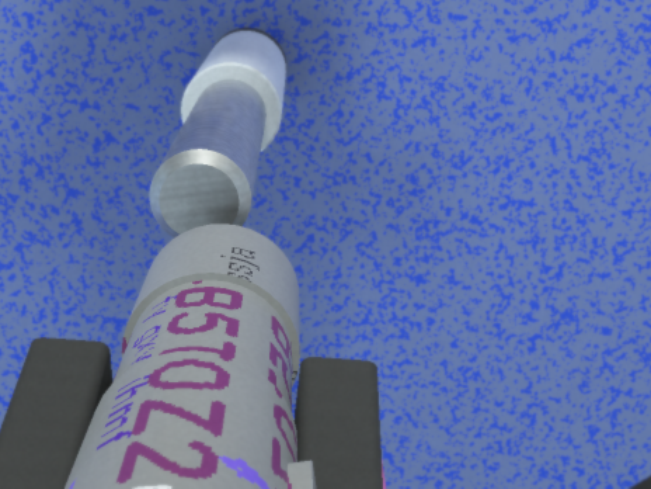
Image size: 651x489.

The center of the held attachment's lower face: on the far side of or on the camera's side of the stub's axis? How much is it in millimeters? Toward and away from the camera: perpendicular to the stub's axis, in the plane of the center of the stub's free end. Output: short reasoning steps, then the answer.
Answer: Leading end at [222, 295], stub at [199, 202]
Gap along the axis ≈ 14.3 mm
Pushed straight on, it lands at [229, 259]
Its miss has a component of 47.9 px away from the camera
Scale that way ≈ 5.61 px/mm
Offset = 47.9 / 5.61 = 8.5 mm
Answer: far side, 8.5 mm
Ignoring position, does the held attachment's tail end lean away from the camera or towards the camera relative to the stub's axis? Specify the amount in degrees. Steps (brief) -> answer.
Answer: Leading end at [222, 295]
30 mm back along its center line: [202, 403]
If it were straight, that would be at [200, 402]
The difference has a component of 0.4 px away from the camera
At about 7.45 px/mm, that's 0.4 / 7.45 = 0.1 mm
Its tail end leans asin(0.1 / 30) = 0° that way
Answer: 0 deg
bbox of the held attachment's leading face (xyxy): [145, 223, 299, 364]
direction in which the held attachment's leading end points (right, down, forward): [-0.03, -0.27, 0.96]
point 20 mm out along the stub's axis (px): [183, 246]
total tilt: 0 deg
